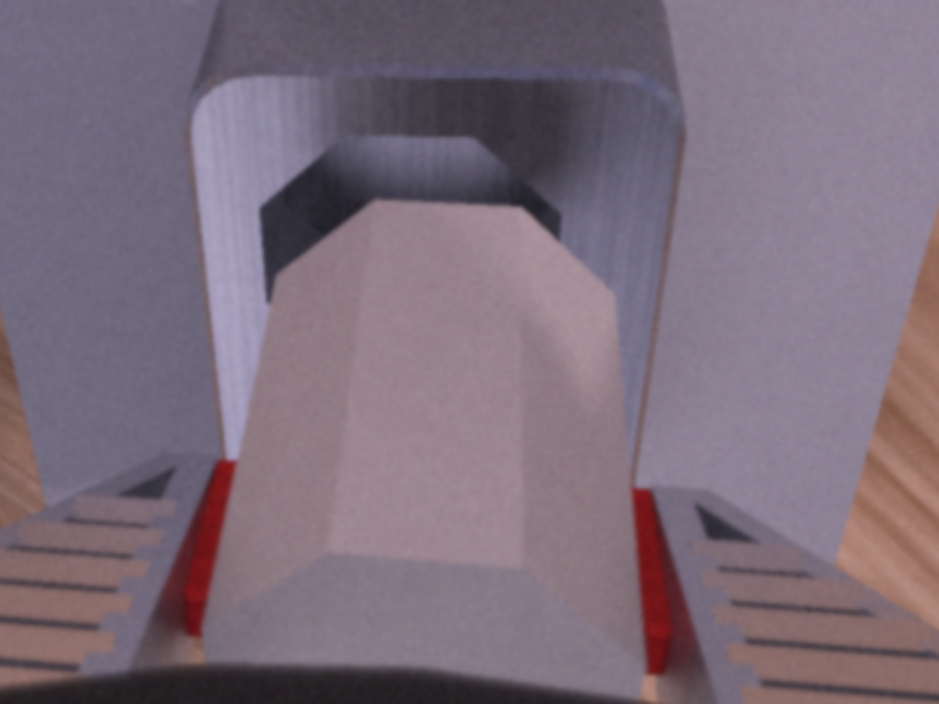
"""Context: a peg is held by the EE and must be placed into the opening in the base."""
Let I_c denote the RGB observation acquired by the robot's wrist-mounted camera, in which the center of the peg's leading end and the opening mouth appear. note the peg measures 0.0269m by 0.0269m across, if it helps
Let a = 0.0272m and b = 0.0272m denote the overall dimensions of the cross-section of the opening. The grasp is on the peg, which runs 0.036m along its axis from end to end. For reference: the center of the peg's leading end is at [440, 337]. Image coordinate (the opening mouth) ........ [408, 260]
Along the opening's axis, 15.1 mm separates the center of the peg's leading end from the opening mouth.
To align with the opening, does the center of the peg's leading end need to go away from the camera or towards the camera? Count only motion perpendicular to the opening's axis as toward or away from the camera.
away
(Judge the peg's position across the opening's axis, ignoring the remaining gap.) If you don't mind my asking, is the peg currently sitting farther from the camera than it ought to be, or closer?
closer
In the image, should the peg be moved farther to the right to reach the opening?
No
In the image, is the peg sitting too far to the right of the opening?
Yes
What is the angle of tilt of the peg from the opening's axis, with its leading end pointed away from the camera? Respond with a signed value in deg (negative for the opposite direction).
+1
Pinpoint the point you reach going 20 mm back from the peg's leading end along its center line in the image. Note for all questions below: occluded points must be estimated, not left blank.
[428, 516]
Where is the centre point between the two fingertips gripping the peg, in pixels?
[429, 493]
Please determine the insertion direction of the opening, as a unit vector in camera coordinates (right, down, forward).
[0.12, -0.64, 0.76]
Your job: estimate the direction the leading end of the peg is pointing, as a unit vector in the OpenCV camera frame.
[0.14, -0.62, 0.77]
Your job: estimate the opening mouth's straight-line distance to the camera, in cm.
13.5 cm
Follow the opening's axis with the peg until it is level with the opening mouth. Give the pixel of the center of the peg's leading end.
[445, 227]
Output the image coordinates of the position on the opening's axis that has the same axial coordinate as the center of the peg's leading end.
[399, 371]
